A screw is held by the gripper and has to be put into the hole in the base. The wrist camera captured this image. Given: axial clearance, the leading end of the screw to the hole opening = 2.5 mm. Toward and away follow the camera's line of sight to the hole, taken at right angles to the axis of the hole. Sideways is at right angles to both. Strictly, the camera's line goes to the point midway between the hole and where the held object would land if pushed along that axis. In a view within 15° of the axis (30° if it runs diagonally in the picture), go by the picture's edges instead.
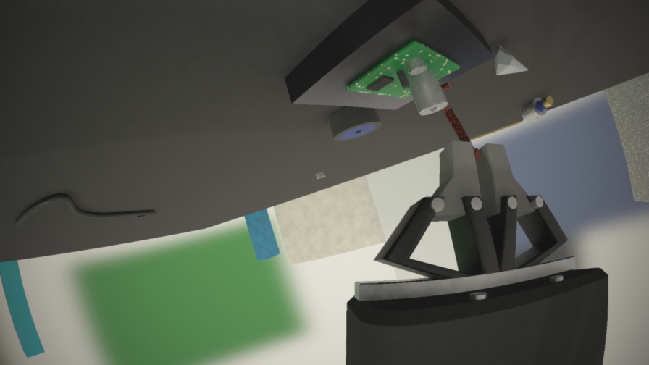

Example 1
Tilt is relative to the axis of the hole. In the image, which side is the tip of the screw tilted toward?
Left

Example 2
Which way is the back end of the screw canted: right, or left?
It's canted right.

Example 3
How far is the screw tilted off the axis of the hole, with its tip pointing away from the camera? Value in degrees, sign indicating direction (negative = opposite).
-19

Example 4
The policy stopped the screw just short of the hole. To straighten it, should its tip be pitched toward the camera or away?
Its tip should be pitched away from the camera.

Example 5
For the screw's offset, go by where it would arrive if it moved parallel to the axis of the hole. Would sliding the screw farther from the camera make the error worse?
No

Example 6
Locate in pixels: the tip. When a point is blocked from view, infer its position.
(446,108)

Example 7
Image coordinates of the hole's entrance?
(433,109)

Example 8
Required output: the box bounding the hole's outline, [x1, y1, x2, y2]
[428, 107, 438, 111]

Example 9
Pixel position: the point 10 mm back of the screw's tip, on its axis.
(459,130)

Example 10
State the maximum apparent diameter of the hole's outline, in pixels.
11

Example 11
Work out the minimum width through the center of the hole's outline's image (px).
2

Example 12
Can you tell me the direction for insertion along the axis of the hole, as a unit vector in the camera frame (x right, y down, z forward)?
[-0.29, -0.95, 0.12]

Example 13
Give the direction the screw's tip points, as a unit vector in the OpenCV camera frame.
[-0.57, -0.82, -0.09]

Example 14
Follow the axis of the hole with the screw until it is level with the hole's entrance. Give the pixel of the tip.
(444,102)

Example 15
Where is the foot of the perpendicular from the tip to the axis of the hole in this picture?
(436,114)

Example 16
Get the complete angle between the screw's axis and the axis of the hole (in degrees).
21
